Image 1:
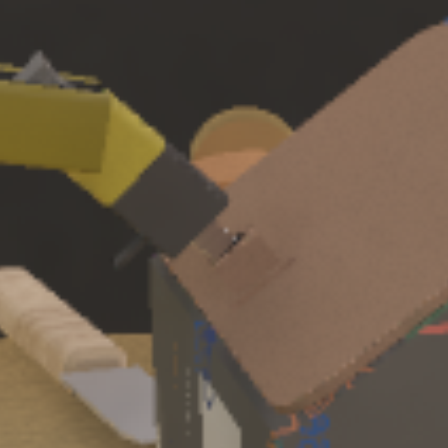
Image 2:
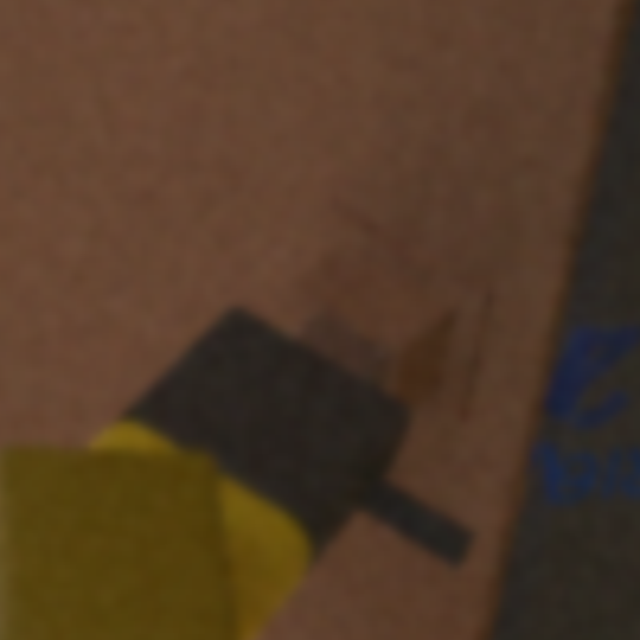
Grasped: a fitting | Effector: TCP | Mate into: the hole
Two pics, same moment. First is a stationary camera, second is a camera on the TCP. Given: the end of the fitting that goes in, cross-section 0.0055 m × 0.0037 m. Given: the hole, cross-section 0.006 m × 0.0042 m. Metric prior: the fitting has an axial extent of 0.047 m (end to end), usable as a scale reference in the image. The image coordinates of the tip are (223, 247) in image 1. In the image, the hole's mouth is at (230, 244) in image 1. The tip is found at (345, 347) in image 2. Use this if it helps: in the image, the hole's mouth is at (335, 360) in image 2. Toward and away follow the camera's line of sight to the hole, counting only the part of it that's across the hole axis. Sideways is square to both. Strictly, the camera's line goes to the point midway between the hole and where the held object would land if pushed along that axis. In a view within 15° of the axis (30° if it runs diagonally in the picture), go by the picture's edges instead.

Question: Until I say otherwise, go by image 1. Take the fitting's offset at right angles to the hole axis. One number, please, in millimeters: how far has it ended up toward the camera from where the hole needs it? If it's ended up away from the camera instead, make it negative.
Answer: +2.7 mm
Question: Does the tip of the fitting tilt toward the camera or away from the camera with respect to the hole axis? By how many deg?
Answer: Away, 5.4 deg
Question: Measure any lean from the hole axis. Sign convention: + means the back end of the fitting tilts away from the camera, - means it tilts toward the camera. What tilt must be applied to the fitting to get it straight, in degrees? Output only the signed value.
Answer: +5.4
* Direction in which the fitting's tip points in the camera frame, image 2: [0.53, -0.35, 0.77]
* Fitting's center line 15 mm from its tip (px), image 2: (245, 458)
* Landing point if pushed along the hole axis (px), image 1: (227, 252)
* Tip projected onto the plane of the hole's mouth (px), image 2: (355, 340)
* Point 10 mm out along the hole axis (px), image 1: (194, 200)
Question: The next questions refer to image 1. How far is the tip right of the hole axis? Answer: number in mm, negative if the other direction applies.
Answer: -1.3
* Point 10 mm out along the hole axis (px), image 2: (247, 430)
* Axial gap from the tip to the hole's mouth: 1.2 mm
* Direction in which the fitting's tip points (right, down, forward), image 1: [0.75, 0.63, 0.21]
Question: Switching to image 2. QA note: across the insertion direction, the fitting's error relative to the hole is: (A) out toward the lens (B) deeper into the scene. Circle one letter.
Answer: A
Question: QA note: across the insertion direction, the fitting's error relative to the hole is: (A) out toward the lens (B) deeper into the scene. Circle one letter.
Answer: A
